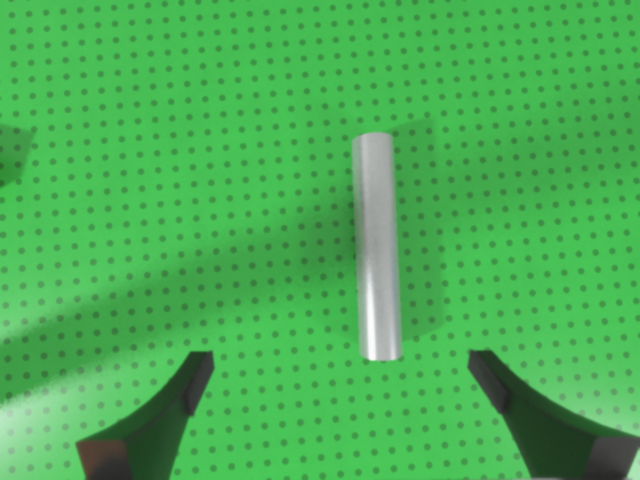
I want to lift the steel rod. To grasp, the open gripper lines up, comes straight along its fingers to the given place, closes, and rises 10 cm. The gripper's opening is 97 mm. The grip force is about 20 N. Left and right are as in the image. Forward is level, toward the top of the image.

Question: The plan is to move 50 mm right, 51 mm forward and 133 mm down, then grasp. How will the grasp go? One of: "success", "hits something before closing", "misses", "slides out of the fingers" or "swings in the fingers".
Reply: success

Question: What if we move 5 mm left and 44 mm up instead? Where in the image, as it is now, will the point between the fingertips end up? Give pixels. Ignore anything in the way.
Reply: (334, 422)

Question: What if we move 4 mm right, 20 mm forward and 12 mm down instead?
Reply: (348, 301)

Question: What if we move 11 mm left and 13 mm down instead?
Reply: (312, 348)

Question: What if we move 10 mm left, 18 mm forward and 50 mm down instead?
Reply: (315, 295)
